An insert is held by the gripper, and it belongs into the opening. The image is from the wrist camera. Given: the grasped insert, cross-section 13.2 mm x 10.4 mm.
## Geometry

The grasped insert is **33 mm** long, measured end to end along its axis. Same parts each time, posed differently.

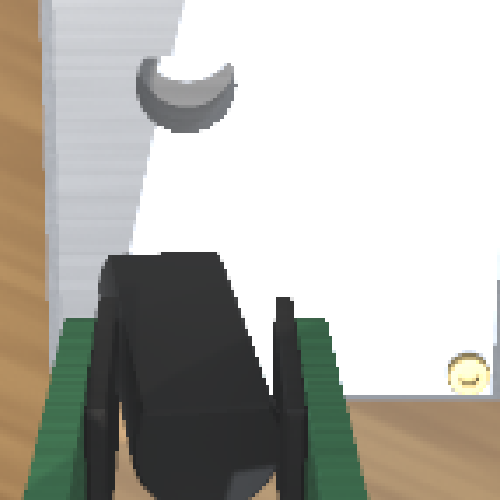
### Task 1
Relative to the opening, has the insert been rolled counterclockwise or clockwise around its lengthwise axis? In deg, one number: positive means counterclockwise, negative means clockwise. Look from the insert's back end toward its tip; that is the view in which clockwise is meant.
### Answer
0
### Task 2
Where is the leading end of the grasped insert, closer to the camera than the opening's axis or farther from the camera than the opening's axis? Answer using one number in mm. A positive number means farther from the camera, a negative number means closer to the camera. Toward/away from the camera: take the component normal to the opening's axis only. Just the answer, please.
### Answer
1.4
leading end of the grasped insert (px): (162, 285)
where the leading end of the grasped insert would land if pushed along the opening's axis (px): (171, 95)

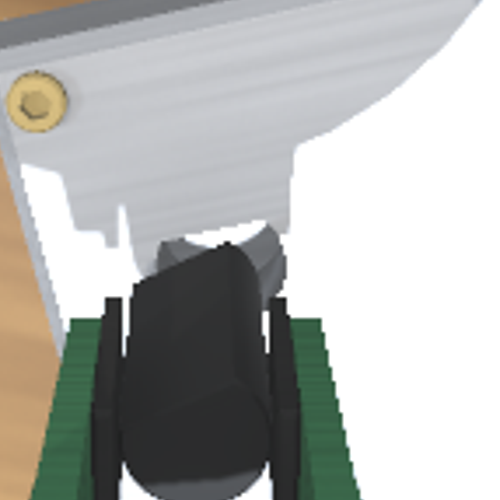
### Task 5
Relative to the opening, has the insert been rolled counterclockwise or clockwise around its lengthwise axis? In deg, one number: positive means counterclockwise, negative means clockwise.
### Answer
13
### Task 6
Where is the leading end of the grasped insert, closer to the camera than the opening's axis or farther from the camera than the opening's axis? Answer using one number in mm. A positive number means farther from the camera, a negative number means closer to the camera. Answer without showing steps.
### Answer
0.3
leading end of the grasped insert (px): (195, 292)
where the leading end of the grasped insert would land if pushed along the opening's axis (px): (197, 267)

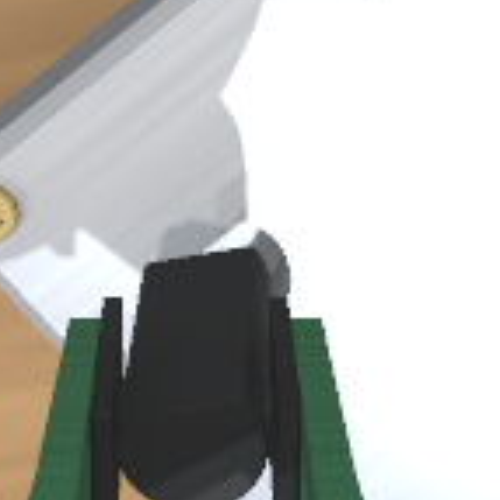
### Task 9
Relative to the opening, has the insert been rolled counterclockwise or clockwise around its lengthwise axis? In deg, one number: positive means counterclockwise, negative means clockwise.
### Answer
-28
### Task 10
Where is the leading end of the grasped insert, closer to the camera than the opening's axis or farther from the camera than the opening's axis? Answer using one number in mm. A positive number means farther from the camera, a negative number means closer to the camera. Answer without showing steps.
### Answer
-2.9
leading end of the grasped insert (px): (206, 286)
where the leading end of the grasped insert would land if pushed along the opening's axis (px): (205, 255)

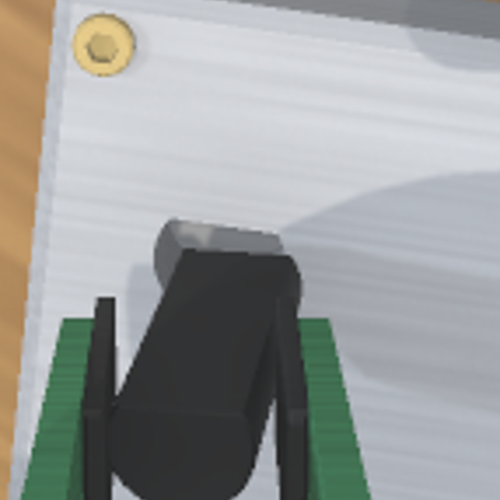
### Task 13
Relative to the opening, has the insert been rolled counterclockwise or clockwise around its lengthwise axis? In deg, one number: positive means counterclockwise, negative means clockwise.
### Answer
7
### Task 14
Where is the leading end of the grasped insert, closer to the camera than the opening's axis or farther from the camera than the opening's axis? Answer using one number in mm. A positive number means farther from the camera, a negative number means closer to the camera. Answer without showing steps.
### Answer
0.0
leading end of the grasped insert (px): (237, 284)
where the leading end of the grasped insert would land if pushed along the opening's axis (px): (241, 265)

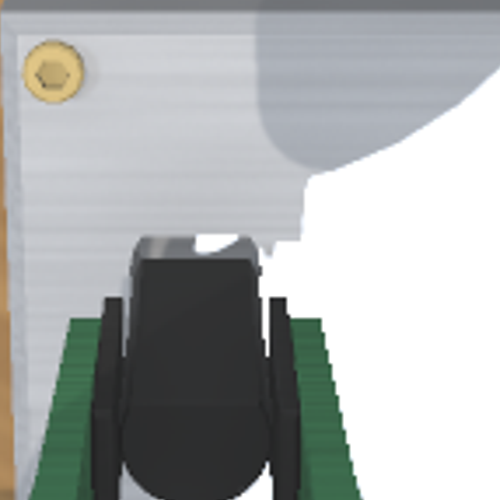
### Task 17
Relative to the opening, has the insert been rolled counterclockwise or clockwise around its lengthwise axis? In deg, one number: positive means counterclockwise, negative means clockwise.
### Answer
0
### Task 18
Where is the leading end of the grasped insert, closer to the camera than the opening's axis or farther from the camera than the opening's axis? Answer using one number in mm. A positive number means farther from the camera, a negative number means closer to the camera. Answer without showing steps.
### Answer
0.0
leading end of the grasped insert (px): (195, 292)
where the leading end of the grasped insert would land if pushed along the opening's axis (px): (195, 272)

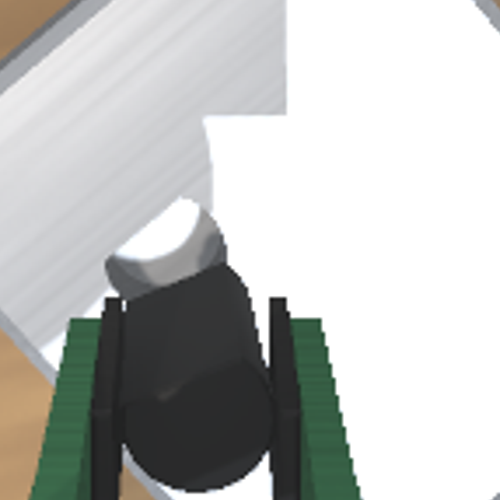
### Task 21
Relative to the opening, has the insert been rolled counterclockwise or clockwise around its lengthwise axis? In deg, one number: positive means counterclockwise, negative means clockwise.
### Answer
-18
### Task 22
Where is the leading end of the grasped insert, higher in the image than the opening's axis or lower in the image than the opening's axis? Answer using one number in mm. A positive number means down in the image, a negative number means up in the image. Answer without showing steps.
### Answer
1.5
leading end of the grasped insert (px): (188, 314)
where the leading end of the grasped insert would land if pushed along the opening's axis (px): (183, 269)

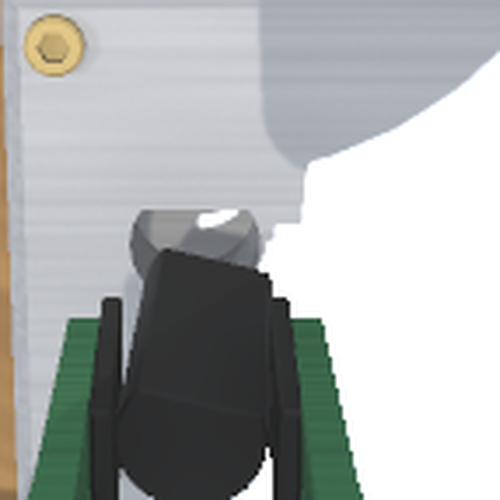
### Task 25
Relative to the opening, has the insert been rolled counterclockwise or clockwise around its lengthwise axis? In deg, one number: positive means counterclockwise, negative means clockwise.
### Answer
-13
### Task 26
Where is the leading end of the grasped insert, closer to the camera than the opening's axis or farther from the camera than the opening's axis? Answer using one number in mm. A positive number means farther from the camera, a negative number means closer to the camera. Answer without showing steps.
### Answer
2.0
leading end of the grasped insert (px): (208, 292)
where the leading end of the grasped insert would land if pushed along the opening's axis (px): (208, 263)
